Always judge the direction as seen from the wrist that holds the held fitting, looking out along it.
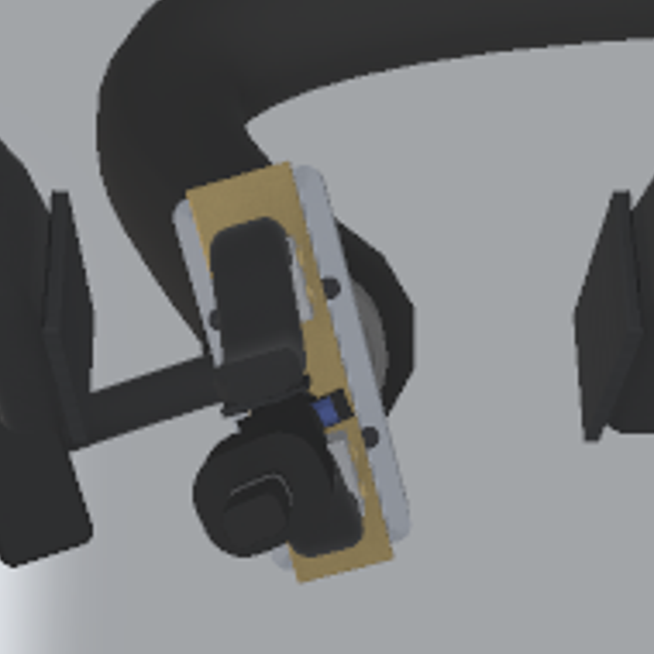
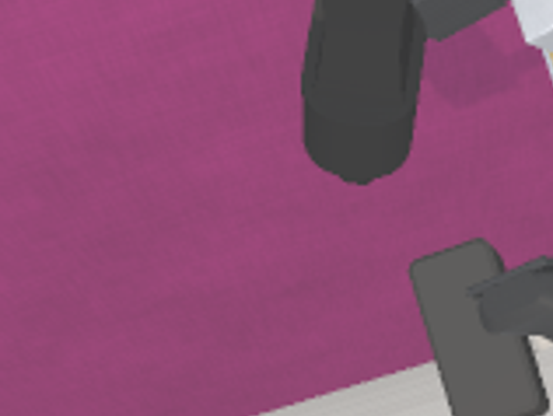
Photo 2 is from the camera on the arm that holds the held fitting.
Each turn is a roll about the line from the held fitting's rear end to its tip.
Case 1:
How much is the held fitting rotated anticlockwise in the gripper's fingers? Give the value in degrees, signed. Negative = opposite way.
-8
